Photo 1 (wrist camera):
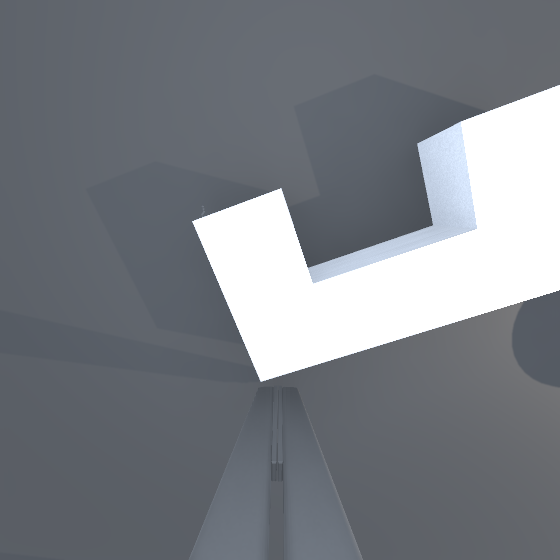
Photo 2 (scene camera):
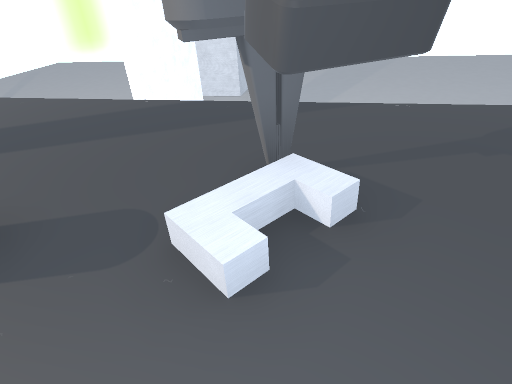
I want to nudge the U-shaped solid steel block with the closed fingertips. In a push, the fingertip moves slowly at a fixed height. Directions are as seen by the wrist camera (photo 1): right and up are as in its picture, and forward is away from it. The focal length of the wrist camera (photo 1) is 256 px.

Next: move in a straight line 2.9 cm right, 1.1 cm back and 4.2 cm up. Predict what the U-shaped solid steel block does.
It slides, and turns clockwise by about 20° (seen from above).

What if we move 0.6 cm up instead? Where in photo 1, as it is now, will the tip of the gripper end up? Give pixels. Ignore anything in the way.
(277, 376)

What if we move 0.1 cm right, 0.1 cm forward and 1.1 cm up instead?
(280, 361)
